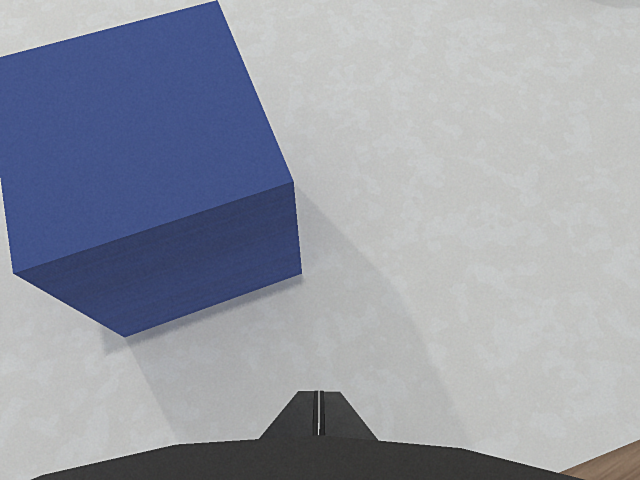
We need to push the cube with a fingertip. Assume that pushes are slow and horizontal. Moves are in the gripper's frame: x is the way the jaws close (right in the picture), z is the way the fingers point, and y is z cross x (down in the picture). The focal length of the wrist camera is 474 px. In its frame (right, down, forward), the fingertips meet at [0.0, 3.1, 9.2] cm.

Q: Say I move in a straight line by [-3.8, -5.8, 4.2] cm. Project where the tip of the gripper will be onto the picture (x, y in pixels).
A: [172, 103]

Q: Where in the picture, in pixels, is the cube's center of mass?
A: [167, 183]

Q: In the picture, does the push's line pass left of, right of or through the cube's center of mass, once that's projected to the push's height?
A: Right of it

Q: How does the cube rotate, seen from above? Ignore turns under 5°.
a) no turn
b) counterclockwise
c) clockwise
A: b
